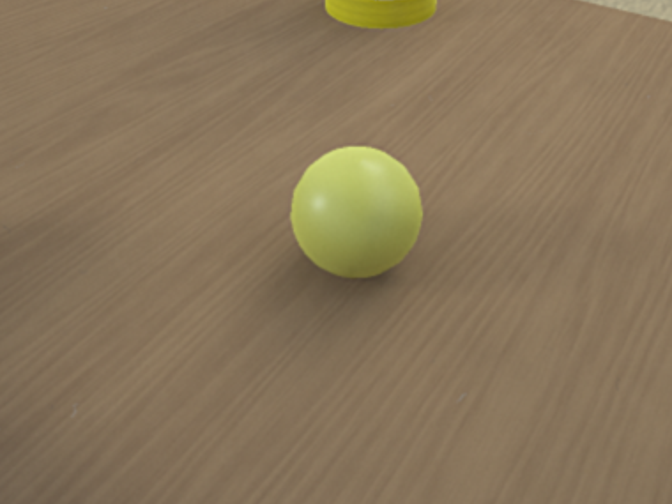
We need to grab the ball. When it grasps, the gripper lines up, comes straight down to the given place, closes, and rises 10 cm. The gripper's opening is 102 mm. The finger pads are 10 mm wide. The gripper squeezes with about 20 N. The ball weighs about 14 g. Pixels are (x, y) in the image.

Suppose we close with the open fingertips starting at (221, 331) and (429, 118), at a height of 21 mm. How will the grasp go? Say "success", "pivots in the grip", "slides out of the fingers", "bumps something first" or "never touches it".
success
